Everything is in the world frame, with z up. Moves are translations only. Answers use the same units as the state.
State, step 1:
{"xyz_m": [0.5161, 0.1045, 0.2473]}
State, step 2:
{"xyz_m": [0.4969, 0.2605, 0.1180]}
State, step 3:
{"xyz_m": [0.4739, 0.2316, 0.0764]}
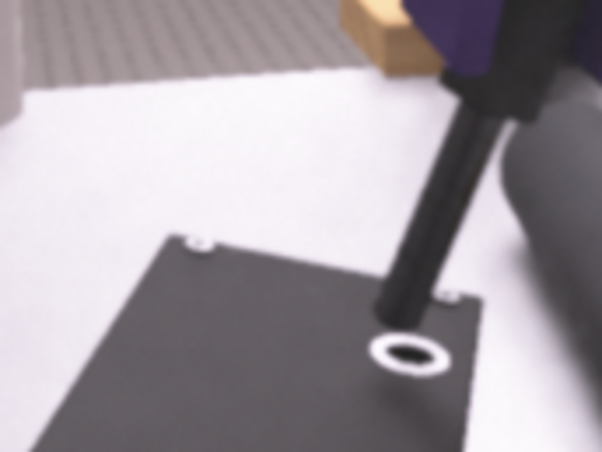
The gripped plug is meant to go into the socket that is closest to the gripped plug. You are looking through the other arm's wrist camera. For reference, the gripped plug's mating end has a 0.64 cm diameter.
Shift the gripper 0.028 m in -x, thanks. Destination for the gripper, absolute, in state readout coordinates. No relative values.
[0.4459, 0.2316, 0.0764]
